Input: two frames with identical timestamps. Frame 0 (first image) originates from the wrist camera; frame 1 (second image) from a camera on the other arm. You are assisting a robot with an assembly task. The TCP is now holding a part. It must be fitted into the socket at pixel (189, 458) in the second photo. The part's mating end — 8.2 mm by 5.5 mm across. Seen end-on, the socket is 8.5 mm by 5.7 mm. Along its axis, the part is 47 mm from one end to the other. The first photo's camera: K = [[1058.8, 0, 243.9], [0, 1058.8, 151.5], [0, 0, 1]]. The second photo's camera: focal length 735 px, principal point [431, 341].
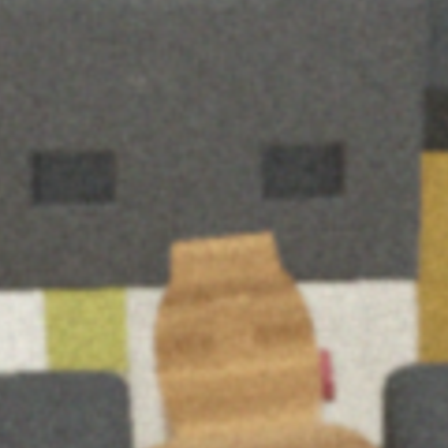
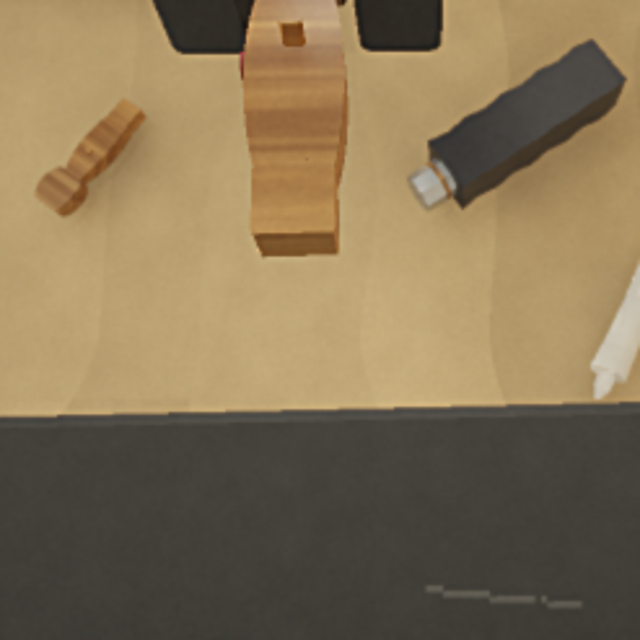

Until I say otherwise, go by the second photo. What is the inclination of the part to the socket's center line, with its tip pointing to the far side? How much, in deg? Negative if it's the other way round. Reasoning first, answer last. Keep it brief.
Tip at [296, 244]
30 mm back along its center line: [298, 8]
If it were straight, that would be at [307, 7]
The difference has a component of 2.5 px to the far side
At about 6.44 px/mm, that's 2.5 / 6.44 = 0.4 mm
Its rear end leans asin(0.4 / 30) = 1° that way, so its tip points to the near side
Answer: -1
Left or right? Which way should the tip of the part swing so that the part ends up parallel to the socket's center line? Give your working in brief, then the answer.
Tip at [296, 244]
30 mm back along its center line: [298, 8]
If it were straight, that would be at [307, 7]
The difference has a component of 9.5 px left
At about 8.96 px/mm, that's 9.5 / 8.96 = 1.1 mm
Its rear end leans asin(1.1 / 30) = 2° that way, so its tip points right
Answer: Left
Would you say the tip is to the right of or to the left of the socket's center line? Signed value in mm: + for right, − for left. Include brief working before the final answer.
Tip at [296, 244], socket at [189, 458]
Gap along the axis ≈ 21.9 mm
Pushed straight in, it lands at [286, 460]
Its miss has a component of 96.8 px right
Scale that way ≈ 11.41 px/mm
Offset = 96.8 / 11.41 = 8.5 mm
Answer: 8.5
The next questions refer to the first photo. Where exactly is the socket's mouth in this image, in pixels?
[302, 173]
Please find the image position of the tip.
[224, 267]
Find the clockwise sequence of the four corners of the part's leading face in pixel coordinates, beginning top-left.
[175, 243], [268, 233], [273, 291], [182, 301]
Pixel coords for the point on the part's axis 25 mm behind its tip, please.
[242, 408]
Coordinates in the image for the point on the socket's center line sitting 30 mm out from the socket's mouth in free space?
[331, 276]
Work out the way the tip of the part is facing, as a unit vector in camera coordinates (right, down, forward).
[-0.06, -0.24, 0.97]
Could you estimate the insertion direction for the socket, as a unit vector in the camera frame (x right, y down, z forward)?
[-0.02, -0.24, 0.97]
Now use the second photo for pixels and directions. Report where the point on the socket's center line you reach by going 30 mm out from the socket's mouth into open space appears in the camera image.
[215, 166]
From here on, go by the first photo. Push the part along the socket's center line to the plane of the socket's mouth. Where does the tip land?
[223, 194]
